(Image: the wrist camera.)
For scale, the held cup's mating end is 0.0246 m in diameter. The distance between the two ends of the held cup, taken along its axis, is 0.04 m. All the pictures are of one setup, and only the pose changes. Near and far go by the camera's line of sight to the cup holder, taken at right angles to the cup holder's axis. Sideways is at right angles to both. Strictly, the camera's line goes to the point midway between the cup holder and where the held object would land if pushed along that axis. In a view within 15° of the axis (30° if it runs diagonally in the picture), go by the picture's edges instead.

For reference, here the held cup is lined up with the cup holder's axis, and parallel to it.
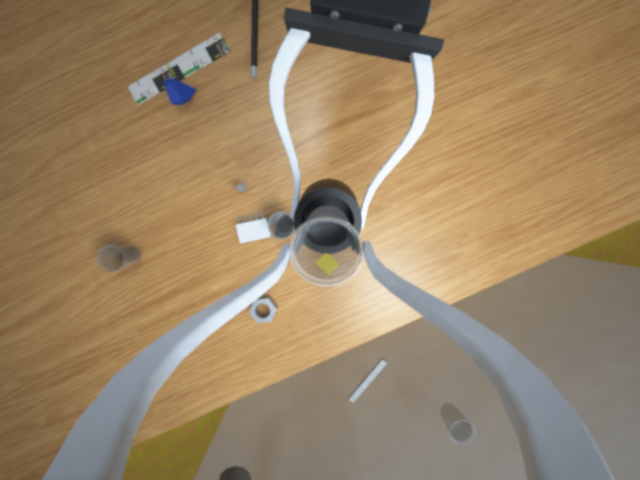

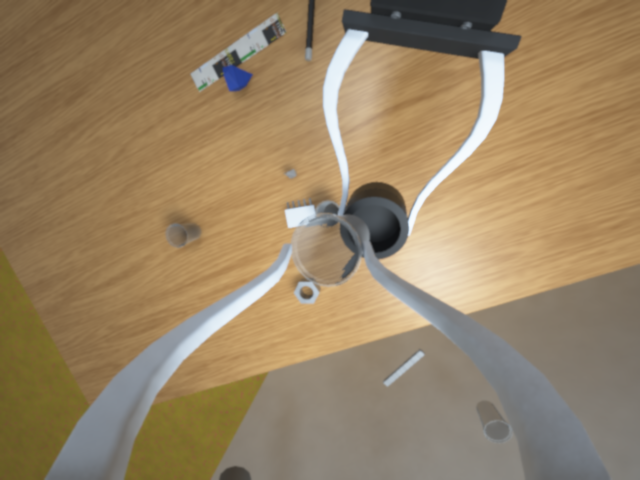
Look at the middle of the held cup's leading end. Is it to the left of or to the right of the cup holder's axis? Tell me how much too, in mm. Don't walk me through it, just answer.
13.9 mm left
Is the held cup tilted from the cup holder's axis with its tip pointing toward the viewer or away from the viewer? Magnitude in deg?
13° away
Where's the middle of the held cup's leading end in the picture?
[348, 235]
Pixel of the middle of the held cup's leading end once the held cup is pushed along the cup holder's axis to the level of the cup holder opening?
[351, 226]

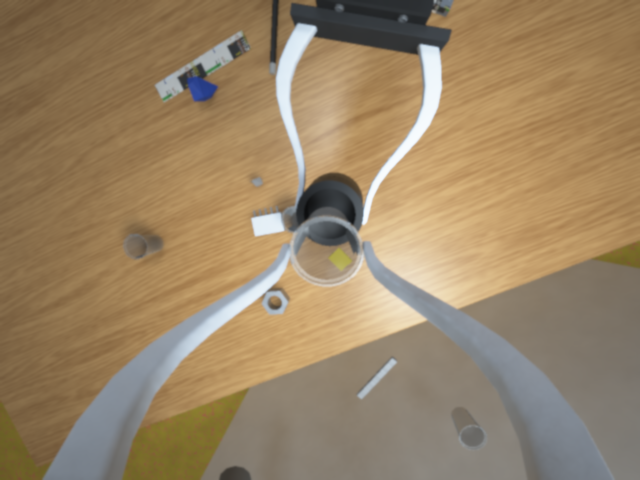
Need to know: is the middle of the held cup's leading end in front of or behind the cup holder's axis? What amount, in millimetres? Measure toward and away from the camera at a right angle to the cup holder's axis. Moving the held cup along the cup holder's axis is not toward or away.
4.2 mm behind
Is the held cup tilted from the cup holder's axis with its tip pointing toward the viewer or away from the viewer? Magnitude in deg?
3° away
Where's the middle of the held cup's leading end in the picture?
[327, 227]
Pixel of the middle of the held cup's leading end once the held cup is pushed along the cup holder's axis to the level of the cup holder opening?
[329, 221]

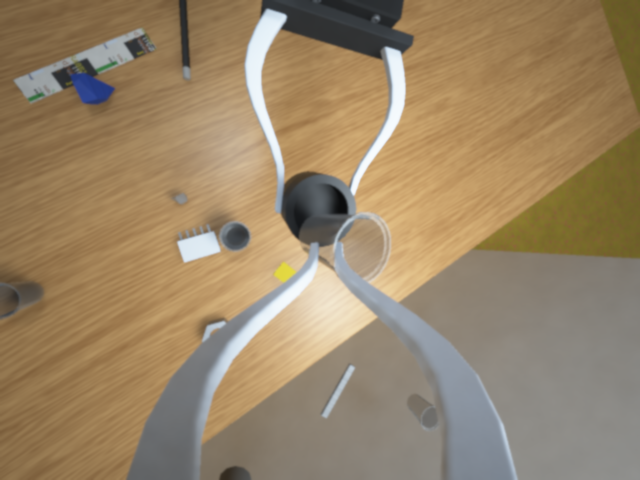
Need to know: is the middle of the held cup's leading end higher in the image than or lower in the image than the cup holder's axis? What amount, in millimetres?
12.7 mm lower
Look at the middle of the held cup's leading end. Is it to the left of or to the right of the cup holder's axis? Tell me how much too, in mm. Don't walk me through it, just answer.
3.2 mm left
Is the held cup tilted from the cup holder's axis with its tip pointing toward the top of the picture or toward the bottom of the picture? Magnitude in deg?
4° down
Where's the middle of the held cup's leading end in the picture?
[318, 235]
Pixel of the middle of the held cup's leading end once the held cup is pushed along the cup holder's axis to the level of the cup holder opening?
[316, 233]

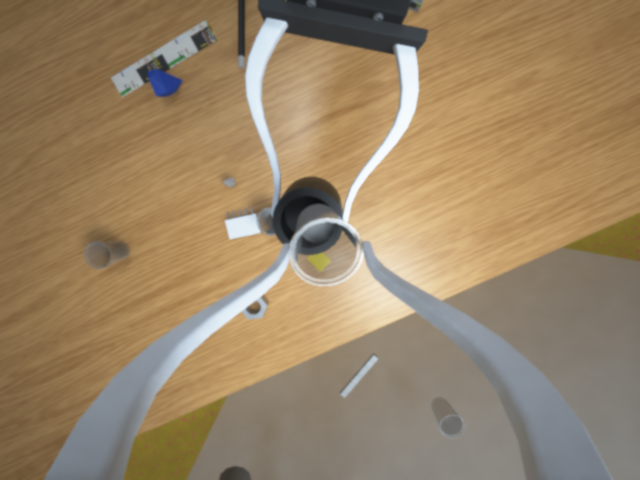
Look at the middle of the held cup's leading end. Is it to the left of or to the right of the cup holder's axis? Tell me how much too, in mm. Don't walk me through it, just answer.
6.1 mm right
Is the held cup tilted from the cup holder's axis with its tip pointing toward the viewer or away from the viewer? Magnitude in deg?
2° away
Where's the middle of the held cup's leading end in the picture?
[318, 224]
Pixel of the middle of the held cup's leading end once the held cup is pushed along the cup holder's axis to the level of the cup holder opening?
[318, 223]

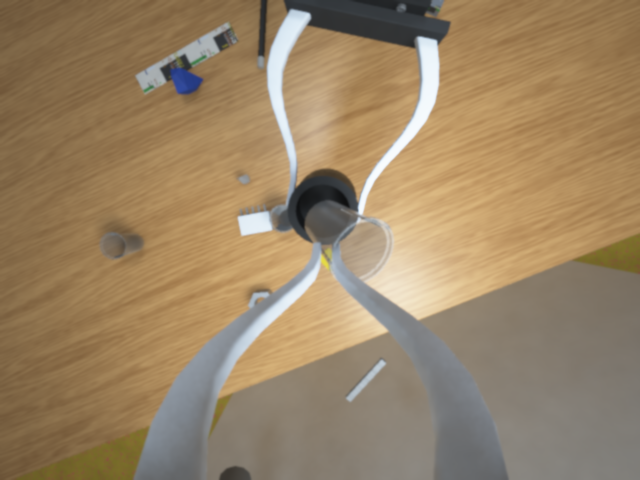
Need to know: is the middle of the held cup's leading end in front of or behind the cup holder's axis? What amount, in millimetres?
2.8 mm behind
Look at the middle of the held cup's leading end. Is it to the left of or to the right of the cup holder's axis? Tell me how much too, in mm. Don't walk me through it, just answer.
2.4 mm right
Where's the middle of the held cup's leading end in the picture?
[324, 221]
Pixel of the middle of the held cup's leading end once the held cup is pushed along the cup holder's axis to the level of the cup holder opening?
[325, 217]

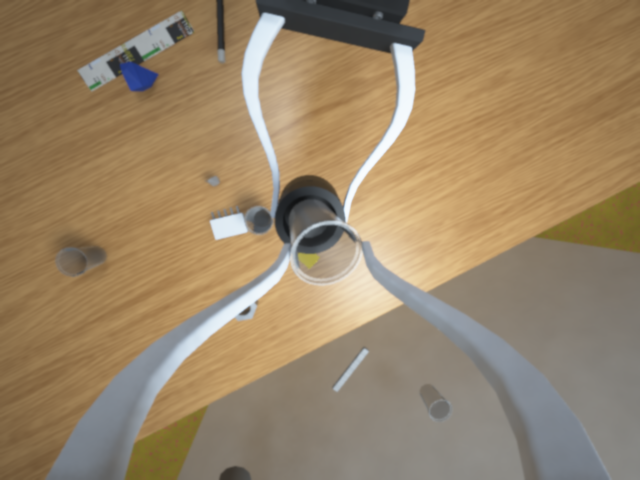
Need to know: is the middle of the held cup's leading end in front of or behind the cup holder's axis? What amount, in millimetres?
2.4 mm in front
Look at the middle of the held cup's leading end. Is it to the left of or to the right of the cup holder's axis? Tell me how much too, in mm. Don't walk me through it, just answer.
0.1 mm left
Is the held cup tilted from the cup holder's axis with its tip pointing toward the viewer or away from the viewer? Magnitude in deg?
6° toward
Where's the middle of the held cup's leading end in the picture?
[310, 219]
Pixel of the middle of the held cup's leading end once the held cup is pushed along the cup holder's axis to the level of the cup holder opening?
[309, 218]

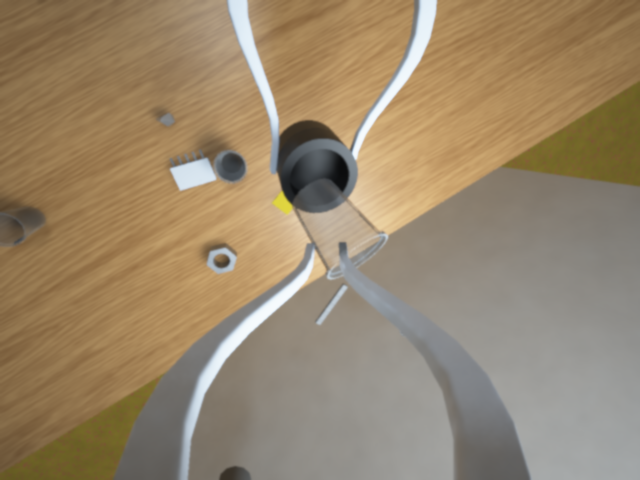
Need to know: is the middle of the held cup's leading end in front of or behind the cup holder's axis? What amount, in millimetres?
2.7 mm behind
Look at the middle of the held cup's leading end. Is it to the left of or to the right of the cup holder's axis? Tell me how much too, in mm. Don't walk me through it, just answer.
7.4 mm left
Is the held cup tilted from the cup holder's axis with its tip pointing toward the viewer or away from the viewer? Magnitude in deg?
30° toward
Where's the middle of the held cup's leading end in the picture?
[312, 196]
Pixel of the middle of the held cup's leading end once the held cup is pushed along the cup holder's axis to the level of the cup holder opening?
[309, 189]
